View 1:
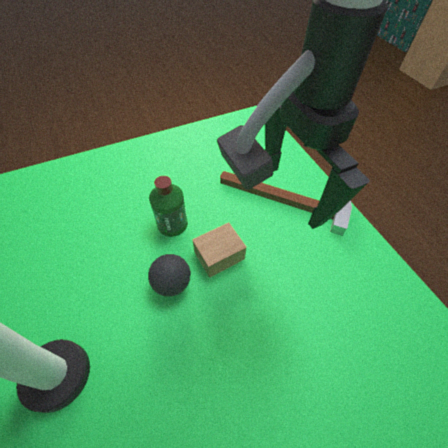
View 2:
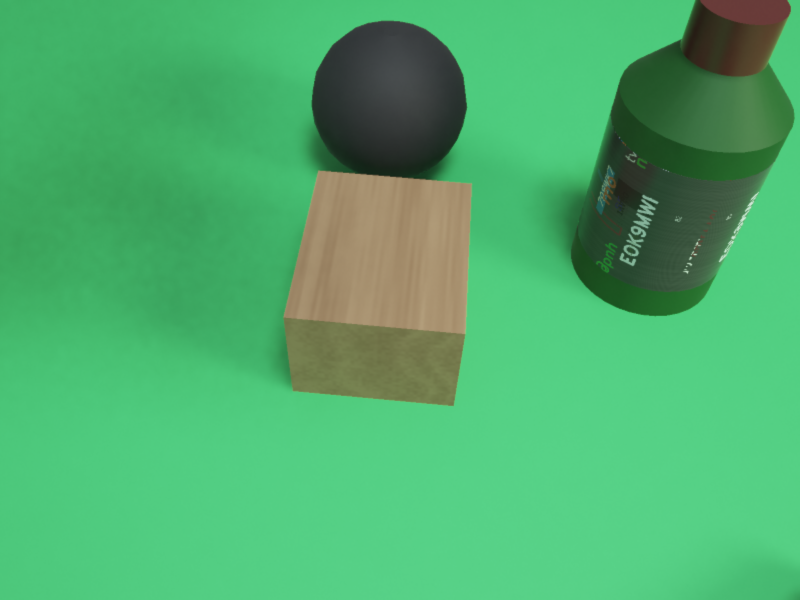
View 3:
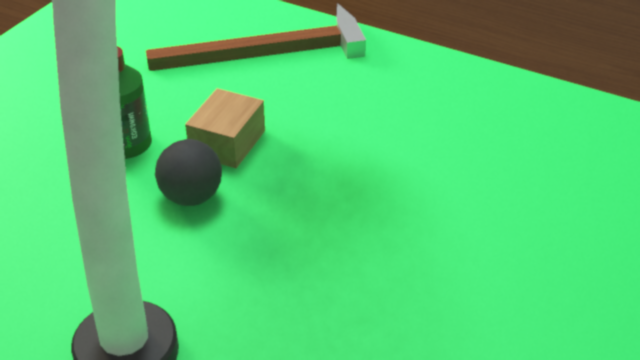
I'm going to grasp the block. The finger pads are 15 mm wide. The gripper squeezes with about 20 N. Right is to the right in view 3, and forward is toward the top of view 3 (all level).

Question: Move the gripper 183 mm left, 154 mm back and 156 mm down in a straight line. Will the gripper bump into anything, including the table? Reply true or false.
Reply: true
